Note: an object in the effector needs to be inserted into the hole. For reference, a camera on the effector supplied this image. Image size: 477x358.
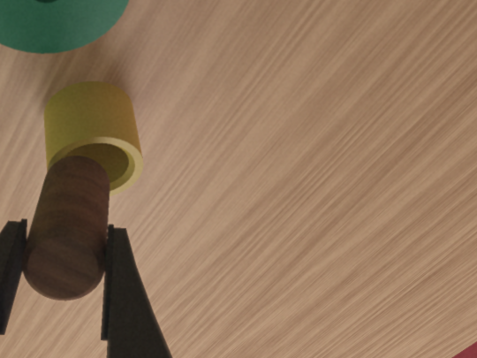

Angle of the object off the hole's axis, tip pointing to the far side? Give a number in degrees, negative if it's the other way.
28
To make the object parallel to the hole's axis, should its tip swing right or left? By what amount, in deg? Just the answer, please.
left, 6°
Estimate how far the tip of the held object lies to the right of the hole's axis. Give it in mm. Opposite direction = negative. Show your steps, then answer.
Tip at (77, 184), hole at (95, 169)
Gap along the axis ≈ 3.9 mm
Pushed straight in, it lands at (76, 173)
Its miss has a component of 19.5 px left
Scale that way ≈ 3.46 px/mm
Offset = 19.5 / 3.46 = 5.6 mm
=> -5.6
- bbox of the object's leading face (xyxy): [50, 158, 104, 208]
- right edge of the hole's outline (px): (129, 165)
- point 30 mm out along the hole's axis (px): (106, 259)
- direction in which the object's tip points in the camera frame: [-0.02, -0.29, 0.96]
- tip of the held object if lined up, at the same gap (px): (96, 180)
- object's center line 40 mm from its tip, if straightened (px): (89, 312)
